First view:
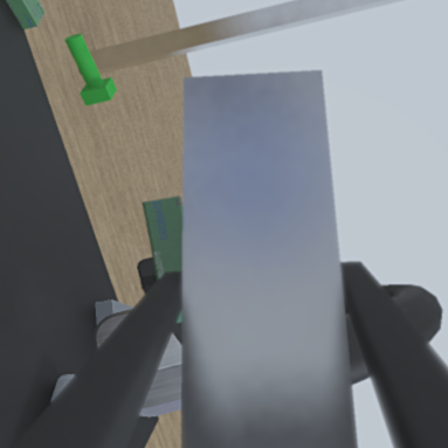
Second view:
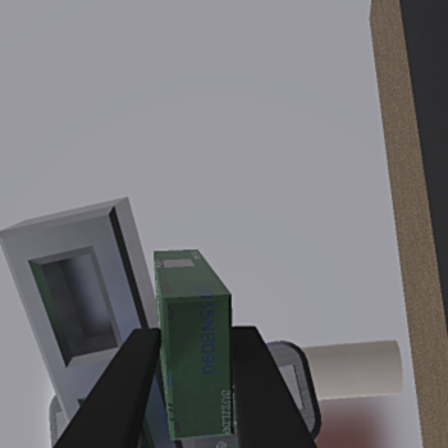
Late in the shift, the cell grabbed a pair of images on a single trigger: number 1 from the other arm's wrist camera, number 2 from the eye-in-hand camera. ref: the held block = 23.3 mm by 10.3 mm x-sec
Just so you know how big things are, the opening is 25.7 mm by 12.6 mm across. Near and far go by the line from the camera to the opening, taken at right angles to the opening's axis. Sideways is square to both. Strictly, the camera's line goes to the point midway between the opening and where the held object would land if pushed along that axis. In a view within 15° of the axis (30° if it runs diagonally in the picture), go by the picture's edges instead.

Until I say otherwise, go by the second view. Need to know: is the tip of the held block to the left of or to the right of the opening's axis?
right

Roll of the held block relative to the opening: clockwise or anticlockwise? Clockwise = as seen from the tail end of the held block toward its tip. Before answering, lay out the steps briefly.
Across its tip, its midline runs from (159, 299) to (196, 297)
Matched to the opening, that would run from (159, 303) to (195, 294)
So it's rolled about 11° clockwise
Answer: clockwise

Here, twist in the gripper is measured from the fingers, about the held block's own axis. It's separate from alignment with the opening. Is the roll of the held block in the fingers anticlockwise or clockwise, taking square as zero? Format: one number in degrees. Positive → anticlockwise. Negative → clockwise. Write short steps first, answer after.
Across its tip, its midline runs from (159, 299) to (196, 297)
Square in the fingers, that would run from (159, 299) to (196, 297)
So it's rolled about 0°
Answer: 0

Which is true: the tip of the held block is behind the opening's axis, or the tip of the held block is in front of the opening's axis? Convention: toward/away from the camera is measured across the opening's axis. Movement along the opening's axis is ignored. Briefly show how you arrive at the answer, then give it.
Tip at (177, 298), opening at (79, 309)
Gap along the axis ≈ 6.6 mm
Pushed straight in, it lands at (179, 291)
Its miss has a component of 62.5 px toward the viewer
Scale that way ≈ 3.75 px/mm
Offset = 62.5 / 3.75 = 16.7 mm
Answer: in front

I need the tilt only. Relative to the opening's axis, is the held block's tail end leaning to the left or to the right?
right

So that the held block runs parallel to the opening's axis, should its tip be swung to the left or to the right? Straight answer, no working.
right

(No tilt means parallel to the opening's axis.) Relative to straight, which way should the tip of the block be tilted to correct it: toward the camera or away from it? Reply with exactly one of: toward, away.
toward
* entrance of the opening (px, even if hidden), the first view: (266, 217)
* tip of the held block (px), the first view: (169, 237)
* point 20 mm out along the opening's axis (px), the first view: (270, 247)
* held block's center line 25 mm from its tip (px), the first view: (177, 268)
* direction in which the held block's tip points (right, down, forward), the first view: [0.13, -0.28, -0.95]
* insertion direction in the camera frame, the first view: [-0.01, -0.29, -0.96]
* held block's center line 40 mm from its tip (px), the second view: (195, 353)
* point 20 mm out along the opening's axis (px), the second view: (57, 337)
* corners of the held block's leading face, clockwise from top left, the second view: (156, 253), (194, 251), (198, 340), (161, 343)
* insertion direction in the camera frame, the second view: [-0.02, -0.36, 0.93]
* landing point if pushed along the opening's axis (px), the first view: (162, 226)
